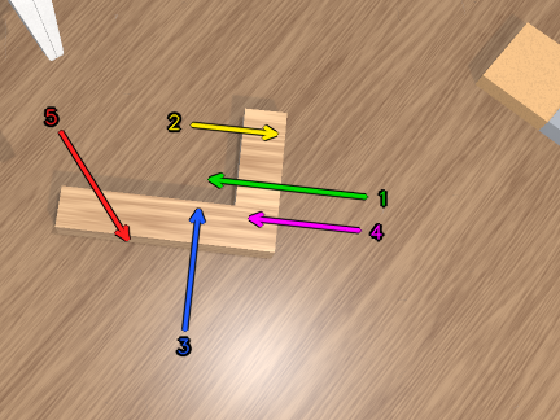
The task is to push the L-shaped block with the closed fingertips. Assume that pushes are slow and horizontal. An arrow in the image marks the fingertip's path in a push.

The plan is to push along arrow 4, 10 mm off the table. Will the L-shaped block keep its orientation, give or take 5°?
Yes
